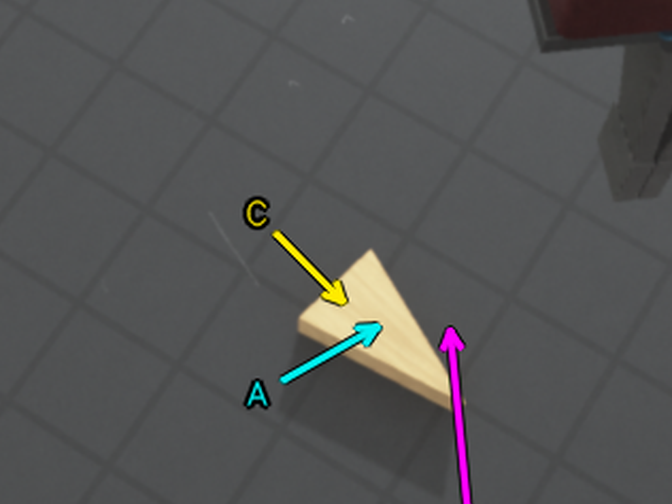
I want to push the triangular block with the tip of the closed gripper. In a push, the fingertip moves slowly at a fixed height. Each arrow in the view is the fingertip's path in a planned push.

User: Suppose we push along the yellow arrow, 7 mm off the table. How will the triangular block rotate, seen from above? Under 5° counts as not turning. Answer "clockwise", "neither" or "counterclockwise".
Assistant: neither
